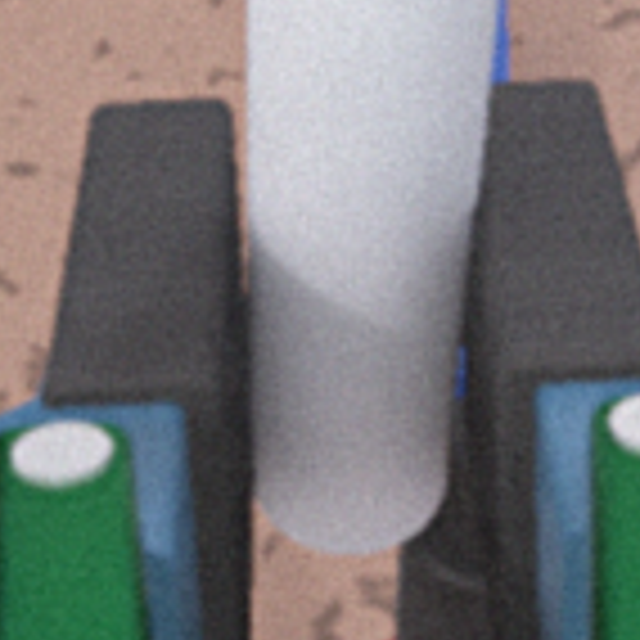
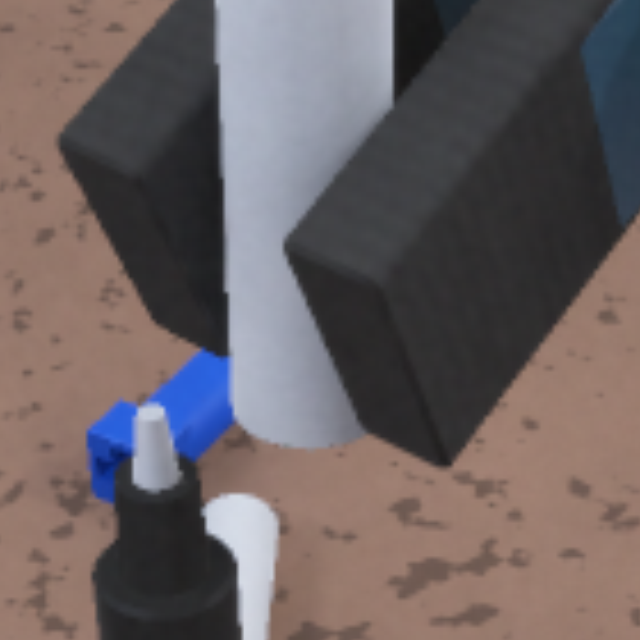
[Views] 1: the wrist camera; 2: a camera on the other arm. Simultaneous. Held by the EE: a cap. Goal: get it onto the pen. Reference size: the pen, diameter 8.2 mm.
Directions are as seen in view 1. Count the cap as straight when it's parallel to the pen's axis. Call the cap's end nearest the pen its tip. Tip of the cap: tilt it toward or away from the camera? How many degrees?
Toward, 2.2°
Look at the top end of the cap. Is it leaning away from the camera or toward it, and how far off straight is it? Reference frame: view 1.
Toward the camera, 2.2 degrees
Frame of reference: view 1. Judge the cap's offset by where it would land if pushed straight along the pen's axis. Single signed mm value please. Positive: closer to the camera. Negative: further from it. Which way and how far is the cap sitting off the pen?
9.2
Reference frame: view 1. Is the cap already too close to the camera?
Yes
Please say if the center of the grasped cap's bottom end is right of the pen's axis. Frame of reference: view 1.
No
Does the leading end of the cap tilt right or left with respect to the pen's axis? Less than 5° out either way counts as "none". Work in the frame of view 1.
none
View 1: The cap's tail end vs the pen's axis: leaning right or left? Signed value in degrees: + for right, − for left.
1.1
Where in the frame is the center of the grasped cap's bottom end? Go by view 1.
(347, 468)
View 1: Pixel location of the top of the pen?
(500, 372)
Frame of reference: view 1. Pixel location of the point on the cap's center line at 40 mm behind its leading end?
(368, 79)
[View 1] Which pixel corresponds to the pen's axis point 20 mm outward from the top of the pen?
(518, 185)
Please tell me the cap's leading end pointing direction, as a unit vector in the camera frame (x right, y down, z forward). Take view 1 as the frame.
[-0.02, 0.68, 0.73]
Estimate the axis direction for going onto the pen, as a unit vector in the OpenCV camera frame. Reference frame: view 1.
[0.00, 0.71, 0.71]
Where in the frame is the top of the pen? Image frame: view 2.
(150, 412)
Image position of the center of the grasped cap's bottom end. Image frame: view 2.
(310, 406)
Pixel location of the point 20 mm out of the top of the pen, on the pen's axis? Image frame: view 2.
(132, 207)
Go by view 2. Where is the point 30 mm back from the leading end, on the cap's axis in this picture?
(305, 75)
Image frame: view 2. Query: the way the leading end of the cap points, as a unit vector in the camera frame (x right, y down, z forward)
[0.04, 0.83, 0.56]
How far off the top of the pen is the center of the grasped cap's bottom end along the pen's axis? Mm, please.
0.8 mm
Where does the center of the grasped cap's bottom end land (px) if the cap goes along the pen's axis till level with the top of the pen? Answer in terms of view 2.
(311, 413)
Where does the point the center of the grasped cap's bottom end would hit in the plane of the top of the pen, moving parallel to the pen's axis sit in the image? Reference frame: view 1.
(347, 475)
